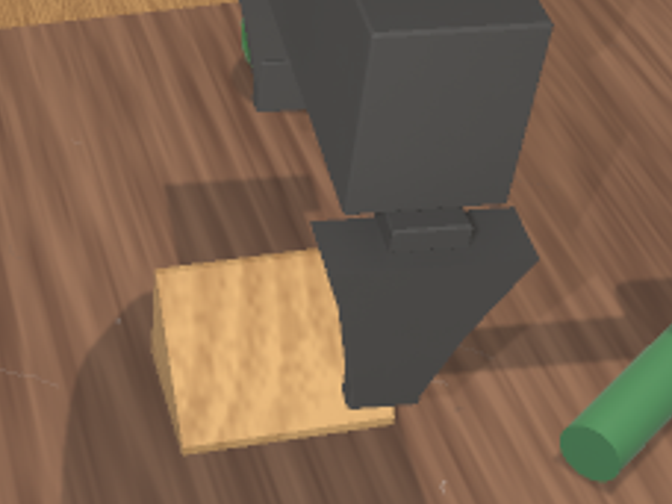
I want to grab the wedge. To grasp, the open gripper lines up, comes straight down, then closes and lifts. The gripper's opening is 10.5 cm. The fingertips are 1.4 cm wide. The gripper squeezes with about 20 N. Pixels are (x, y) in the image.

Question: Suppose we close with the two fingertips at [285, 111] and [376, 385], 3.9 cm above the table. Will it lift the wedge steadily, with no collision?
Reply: No
